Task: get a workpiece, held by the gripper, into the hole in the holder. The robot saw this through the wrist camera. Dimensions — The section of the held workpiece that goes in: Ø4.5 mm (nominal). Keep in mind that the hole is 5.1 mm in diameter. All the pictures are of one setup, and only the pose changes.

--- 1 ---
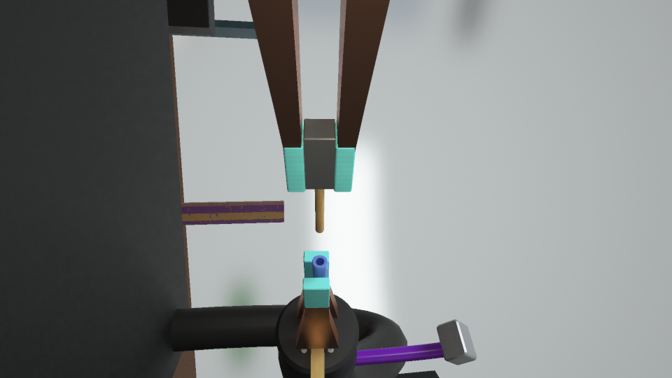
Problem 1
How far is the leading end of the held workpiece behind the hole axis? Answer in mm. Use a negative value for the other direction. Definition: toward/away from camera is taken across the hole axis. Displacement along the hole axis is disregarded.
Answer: 0.0
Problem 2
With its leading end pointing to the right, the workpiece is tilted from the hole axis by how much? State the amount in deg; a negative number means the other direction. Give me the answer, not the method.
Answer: 0
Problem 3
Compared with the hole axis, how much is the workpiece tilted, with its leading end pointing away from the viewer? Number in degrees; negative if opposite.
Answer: 0
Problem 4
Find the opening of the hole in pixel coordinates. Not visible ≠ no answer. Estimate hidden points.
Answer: (319, 261)
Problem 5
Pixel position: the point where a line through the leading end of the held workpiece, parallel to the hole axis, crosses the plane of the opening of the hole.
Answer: (319, 261)
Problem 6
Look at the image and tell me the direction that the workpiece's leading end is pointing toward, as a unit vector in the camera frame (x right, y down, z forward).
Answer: [-0.03, 0.64, 0.77]

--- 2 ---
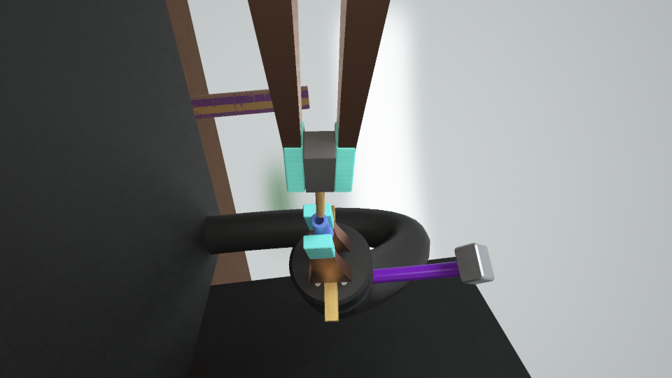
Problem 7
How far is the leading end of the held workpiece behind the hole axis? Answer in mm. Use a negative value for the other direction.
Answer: 2.1
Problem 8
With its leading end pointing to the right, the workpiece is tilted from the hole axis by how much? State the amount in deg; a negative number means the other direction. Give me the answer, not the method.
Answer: -6
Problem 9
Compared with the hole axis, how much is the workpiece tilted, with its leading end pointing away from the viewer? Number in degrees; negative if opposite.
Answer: -2
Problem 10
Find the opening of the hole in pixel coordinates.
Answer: (318, 220)
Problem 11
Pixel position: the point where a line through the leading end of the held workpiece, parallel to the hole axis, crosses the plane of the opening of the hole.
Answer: (320, 215)
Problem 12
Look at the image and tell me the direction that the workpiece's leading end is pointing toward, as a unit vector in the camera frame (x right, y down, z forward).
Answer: [-0.03, 0.43, 0.90]

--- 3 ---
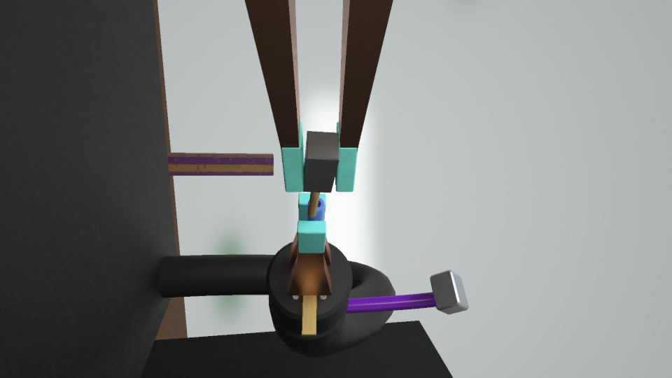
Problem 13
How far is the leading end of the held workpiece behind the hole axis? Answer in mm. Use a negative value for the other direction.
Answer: -6.6
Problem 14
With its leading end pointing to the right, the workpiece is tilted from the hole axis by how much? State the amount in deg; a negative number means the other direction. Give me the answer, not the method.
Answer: -3
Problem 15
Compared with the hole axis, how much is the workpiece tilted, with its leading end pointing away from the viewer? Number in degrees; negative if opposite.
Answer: 8
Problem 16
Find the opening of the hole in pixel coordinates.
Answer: (316, 203)
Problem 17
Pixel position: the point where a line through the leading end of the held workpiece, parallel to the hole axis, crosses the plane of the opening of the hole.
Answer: (311, 213)
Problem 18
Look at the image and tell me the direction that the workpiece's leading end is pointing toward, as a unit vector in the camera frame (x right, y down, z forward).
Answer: [-0.12, 0.42, 0.90]

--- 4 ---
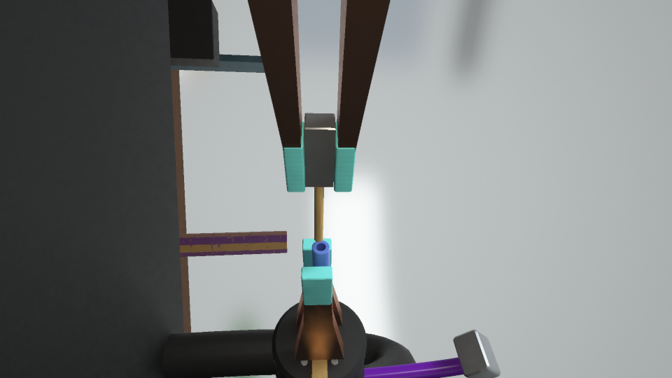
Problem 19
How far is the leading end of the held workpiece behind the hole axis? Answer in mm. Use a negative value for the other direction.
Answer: 2.4
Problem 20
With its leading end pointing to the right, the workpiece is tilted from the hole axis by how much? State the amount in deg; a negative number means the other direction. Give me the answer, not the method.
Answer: -1
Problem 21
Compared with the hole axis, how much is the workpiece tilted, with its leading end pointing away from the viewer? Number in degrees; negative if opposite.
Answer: -4
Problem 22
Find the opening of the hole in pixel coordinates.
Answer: (320, 246)
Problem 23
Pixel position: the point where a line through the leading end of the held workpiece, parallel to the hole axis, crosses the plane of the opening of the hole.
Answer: (318, 243)
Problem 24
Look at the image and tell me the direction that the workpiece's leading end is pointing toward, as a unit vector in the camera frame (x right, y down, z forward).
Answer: [-0.04, 0.76, 0.65]

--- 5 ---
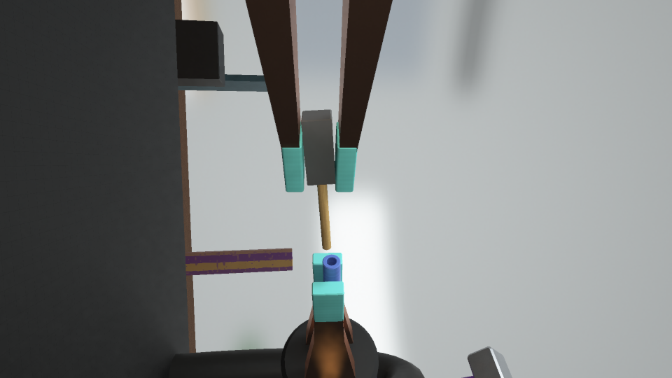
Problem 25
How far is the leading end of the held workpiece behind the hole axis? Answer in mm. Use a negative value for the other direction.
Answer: 3.9
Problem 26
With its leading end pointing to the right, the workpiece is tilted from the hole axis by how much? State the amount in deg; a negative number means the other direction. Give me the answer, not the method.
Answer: 2
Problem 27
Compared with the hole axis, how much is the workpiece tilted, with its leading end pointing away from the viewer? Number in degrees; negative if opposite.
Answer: -12
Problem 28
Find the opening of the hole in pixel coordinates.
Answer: (331, 261)
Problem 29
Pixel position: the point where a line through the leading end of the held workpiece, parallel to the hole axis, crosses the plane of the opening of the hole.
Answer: (327, 255)
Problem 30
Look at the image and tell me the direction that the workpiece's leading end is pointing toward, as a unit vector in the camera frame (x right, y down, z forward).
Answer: [0.05, 0.86, 0.52]

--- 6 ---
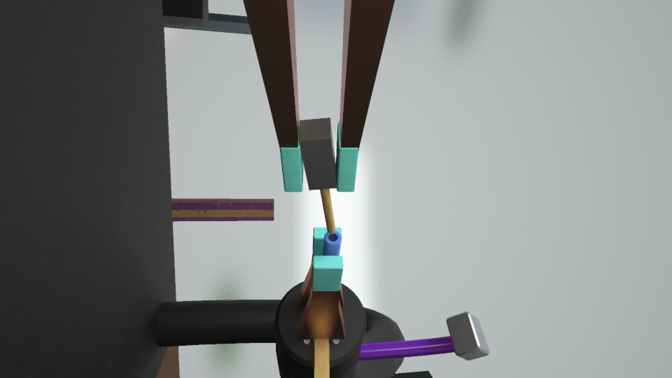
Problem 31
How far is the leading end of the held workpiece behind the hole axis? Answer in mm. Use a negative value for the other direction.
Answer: 2.8
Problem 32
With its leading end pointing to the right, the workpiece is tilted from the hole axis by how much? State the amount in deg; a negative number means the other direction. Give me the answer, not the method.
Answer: 9
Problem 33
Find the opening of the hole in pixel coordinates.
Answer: (332, 237)
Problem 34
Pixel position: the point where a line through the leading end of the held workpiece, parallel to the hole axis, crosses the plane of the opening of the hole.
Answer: (331, 232)
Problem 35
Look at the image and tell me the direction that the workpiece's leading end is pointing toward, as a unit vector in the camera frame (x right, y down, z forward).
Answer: [0.08, 0.64, 0.76]

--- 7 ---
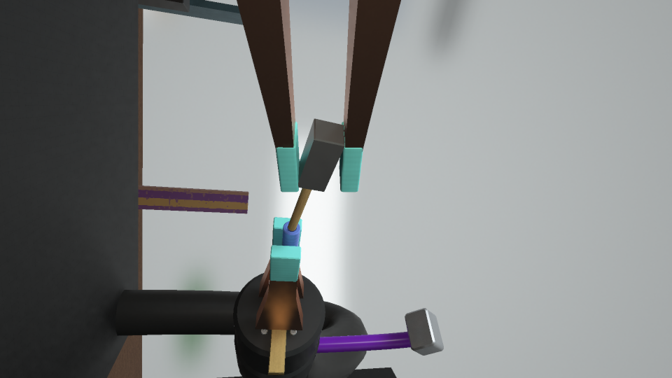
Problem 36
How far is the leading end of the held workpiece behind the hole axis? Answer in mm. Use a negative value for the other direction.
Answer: -1.7
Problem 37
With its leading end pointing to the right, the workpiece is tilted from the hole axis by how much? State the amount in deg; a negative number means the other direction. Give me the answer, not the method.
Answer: -9
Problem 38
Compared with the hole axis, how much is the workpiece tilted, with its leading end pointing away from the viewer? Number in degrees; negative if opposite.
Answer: 0
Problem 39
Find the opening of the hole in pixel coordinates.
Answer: (291, 227)
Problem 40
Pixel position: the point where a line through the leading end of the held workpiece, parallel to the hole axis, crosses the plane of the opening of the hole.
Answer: (291, 230)
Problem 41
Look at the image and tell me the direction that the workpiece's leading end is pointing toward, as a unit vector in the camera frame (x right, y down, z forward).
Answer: [-0.30, 0.61, 0.74]

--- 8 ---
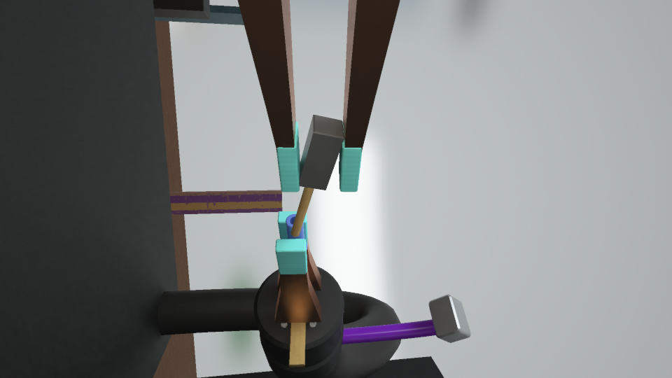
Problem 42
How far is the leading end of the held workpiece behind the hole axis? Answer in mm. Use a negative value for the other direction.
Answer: -8.7
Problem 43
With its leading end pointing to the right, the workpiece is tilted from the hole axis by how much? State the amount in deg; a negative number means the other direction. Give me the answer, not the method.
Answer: -14
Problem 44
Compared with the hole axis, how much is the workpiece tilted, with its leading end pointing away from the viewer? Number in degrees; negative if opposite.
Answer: -5
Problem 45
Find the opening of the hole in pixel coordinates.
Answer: (294, 220)
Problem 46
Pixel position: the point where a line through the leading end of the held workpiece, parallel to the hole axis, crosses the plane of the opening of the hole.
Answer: (295, 234)
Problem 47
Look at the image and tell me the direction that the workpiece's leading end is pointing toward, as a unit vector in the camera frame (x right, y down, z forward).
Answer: [-0.27, 0.69, 0.68]
